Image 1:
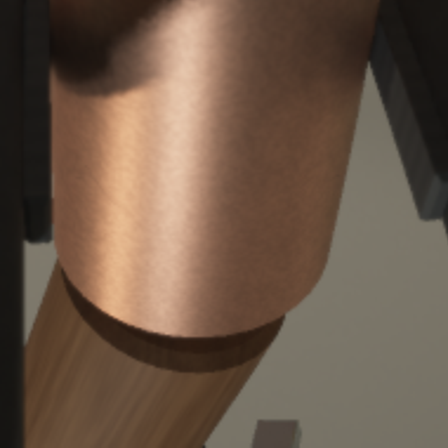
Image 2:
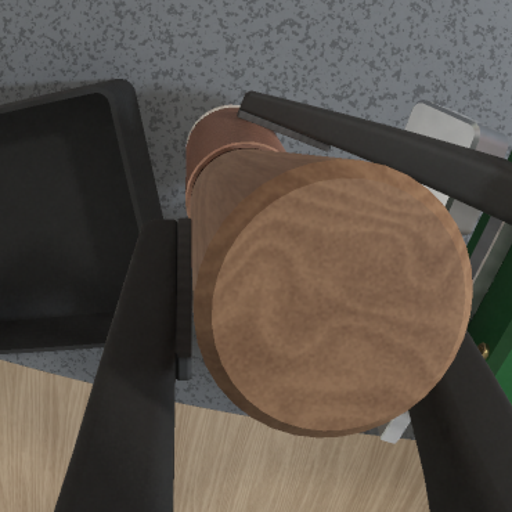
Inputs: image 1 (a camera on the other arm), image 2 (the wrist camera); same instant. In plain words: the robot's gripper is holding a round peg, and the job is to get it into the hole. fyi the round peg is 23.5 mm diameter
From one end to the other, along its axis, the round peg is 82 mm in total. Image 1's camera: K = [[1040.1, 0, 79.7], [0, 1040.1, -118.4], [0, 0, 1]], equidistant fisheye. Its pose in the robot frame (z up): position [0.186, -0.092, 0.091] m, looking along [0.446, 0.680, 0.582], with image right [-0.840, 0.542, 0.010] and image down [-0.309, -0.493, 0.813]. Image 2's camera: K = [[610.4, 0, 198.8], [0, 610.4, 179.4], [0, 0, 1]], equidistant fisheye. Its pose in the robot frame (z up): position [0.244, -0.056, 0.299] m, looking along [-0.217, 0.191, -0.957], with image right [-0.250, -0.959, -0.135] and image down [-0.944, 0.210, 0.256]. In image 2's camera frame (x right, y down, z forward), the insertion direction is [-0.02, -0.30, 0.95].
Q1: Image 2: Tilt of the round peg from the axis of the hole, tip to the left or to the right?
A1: Left
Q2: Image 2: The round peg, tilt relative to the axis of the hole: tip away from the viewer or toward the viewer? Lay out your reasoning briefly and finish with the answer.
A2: Tip at (246, 204)
50 mm back along its center line: (283, 244)
If it were straight, that would be at (279, 330)
The difference has a component of 76.4 px toward the viewer
At about 6.68 px/mm, that's 76.4 / 6.68 = 11.4 mm
Its back end leans asin(11.4 / 50) = 13° that way, so its tip points away from the viewer
So: Away
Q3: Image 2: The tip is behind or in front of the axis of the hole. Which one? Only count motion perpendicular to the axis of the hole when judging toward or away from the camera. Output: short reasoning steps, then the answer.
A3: Image 2: tip at (246, 204), hole at (245, 200)
Image 1: tip at (180, 266), hole at (192, 233)
Let g be the gap along the axis, d the offset away from image 2's camera, and s the offset to the right in image 2
s ≈ 0.0 mm
In image 2 it looks 0.9 mm out along the axis: 0.34 g + 0.94 d = 0.9
In image 1 it looks 3.4 mm out along the axis: 0.7 g + 0.3 d + 0.65 s = 3.4
Solving: g = 5.3 mm, d = -0.9 mm
So: In front
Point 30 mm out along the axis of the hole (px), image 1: (173, 410)
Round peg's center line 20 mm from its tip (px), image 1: (127, 371)
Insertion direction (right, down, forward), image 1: [0.00, -0.89, -0.45]
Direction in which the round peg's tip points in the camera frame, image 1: [0.23, -0.84, -0.50]
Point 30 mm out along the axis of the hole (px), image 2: (260, 258)
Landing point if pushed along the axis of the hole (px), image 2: (244, 196)
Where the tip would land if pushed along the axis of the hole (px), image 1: (184, 229)
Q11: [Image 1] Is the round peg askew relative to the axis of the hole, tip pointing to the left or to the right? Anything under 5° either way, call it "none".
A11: Right
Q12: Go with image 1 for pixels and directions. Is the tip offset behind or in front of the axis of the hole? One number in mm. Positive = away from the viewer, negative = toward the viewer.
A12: 0.4
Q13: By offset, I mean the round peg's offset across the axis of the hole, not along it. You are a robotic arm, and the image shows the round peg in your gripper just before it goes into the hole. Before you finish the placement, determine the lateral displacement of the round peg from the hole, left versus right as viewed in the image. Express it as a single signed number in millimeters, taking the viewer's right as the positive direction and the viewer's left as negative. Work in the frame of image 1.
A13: -0.8 mm
